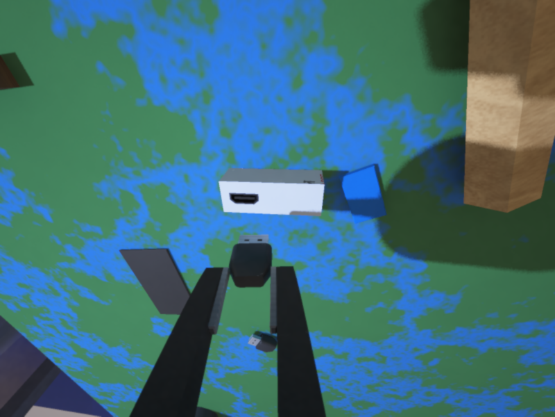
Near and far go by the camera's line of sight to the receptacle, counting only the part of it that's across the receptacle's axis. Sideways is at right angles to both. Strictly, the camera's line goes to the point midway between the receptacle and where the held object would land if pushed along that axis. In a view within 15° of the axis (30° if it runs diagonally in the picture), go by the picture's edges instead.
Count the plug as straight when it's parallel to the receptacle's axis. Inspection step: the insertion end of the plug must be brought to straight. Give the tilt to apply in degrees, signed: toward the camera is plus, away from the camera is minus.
3°
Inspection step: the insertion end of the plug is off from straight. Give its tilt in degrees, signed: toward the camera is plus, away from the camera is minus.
-3°
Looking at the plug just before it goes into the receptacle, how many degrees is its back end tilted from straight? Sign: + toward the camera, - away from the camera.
+3°
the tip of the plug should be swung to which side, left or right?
right
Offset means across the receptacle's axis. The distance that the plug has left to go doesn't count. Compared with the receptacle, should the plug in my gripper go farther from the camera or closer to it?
It should go closer to the camera.
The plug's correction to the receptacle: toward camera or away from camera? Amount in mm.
Toward camera, 6.8 mm.
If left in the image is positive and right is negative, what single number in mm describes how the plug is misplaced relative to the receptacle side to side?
-12.2 mm
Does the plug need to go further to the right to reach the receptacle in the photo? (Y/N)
N
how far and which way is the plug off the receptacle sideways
12.2 mm right
